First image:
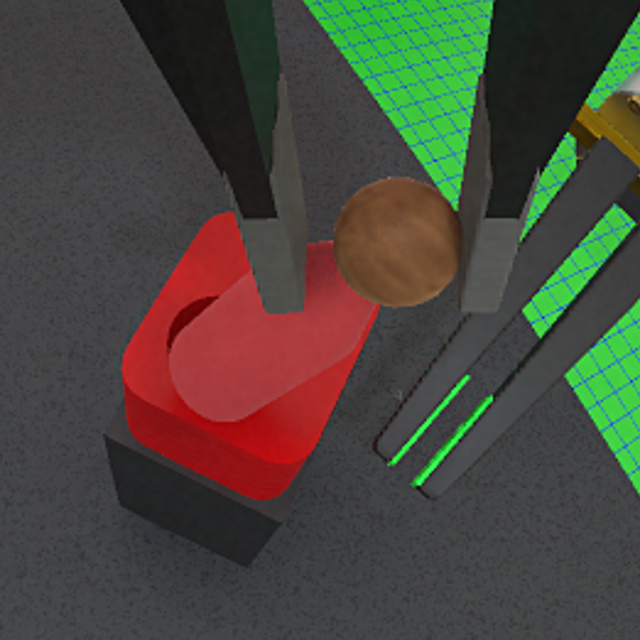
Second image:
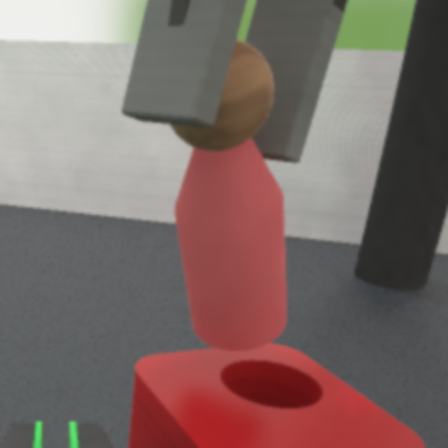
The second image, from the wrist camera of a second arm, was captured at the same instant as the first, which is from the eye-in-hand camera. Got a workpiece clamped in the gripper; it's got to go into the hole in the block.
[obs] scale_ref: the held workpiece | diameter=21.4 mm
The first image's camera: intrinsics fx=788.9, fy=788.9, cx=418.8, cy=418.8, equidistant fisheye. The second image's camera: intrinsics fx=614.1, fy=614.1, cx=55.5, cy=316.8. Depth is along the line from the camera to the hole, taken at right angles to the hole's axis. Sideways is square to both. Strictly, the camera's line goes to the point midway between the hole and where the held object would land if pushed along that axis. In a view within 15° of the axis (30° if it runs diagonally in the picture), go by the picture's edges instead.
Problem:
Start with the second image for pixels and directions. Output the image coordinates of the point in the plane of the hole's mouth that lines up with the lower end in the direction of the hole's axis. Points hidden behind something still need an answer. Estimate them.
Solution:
(231,363)
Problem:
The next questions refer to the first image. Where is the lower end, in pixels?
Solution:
(216,371)
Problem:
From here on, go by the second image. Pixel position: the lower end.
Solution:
(238,320)
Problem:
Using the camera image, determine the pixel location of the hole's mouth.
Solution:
(270,382)
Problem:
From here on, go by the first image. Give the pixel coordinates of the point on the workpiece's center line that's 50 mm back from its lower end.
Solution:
(376,257)
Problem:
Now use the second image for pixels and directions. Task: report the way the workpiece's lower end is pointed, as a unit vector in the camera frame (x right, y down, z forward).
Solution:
[0.26, 0.73, 0.63]
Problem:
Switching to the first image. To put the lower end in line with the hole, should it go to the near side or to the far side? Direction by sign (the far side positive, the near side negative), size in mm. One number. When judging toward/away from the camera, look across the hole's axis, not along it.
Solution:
11
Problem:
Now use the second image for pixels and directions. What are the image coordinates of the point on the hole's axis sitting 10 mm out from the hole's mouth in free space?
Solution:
(278,343)
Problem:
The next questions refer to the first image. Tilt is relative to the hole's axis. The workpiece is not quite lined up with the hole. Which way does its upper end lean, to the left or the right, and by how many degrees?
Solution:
To the right, 23°
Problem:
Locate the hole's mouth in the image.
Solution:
(219,342)
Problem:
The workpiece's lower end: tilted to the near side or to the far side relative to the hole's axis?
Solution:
near side
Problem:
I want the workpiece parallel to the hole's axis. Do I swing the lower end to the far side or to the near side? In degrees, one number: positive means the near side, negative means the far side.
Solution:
-6
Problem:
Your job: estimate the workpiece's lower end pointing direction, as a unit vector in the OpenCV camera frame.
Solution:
[-0.66, 0.30, 0.69]
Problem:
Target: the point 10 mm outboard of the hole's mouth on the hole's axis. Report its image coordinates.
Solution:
(223,323)
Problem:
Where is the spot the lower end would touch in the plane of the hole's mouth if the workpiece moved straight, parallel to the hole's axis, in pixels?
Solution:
(212,391)
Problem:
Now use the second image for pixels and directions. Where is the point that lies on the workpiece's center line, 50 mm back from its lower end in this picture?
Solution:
(220,122)
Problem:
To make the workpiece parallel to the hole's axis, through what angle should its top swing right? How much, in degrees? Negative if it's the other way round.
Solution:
10
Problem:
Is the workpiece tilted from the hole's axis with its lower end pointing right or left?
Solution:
right
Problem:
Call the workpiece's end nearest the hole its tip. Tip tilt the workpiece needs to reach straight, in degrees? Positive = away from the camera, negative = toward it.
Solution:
-22°
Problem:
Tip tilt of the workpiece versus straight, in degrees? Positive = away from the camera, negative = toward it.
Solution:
+22°
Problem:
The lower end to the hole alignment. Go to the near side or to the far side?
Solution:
near side
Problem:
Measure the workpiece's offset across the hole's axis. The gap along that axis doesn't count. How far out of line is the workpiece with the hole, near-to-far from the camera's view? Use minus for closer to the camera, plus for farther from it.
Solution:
+6 mm
